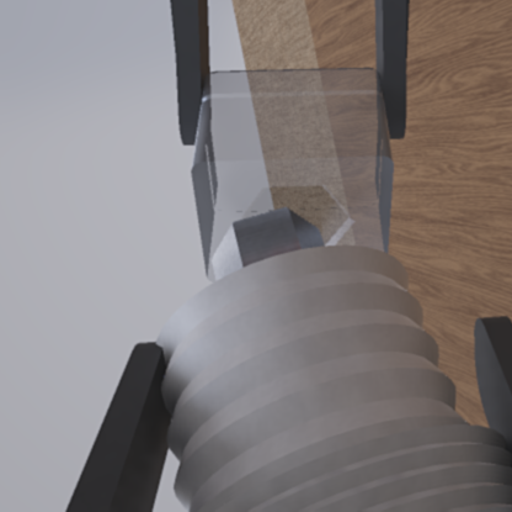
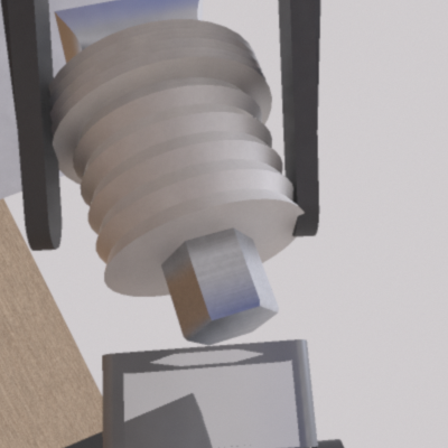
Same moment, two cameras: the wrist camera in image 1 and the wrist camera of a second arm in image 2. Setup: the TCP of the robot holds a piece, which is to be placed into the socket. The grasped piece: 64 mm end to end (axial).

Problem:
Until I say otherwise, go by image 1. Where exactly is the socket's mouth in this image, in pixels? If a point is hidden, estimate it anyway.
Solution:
(295, 223)
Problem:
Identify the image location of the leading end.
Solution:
(265, 240)
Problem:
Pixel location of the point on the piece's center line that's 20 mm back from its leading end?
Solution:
(298, 360)
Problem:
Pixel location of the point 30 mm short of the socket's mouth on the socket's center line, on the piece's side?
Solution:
(296, 399)
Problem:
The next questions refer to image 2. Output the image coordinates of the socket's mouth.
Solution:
(207, 358)
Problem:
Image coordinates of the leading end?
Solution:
(233, 326)
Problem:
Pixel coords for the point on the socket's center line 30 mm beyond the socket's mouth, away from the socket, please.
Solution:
(197, 189)
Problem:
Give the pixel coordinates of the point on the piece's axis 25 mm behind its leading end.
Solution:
(189, 199)
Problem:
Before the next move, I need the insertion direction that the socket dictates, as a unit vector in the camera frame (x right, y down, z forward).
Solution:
[0.08, 0.94, -0.32]
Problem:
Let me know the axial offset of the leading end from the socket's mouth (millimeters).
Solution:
5
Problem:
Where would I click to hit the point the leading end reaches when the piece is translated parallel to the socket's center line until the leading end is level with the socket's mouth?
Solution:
(235, 354)
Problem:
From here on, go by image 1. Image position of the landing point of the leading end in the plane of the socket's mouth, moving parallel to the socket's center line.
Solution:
(266, 218)
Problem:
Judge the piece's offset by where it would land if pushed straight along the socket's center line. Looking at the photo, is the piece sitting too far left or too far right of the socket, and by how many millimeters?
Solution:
Too far left, 5 mm
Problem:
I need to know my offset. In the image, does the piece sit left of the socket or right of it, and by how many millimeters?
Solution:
Left of it, 5 mm
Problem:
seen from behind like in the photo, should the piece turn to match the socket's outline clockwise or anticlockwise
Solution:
clockwise
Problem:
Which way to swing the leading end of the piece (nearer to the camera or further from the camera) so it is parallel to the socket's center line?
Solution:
further
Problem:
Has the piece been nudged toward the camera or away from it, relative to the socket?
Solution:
Toward it
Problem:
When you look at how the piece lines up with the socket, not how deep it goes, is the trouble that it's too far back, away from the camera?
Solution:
No
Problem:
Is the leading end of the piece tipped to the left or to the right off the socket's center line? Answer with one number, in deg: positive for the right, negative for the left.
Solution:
-15
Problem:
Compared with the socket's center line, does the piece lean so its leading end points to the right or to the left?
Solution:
left
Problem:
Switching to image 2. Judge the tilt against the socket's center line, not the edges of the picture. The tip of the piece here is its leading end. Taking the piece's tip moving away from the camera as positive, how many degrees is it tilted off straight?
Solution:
-7°
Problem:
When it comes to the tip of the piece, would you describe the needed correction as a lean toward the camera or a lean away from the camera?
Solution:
Away
